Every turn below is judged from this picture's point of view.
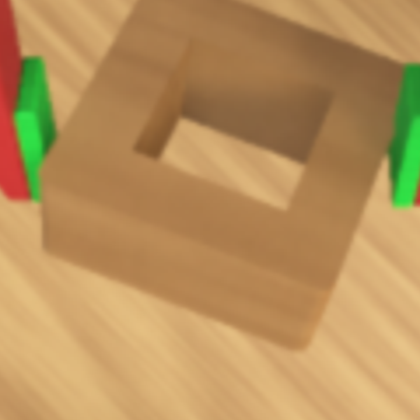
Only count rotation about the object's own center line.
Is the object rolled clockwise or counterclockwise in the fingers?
Clockwise

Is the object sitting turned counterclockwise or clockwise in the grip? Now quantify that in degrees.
Clockwise, 20°
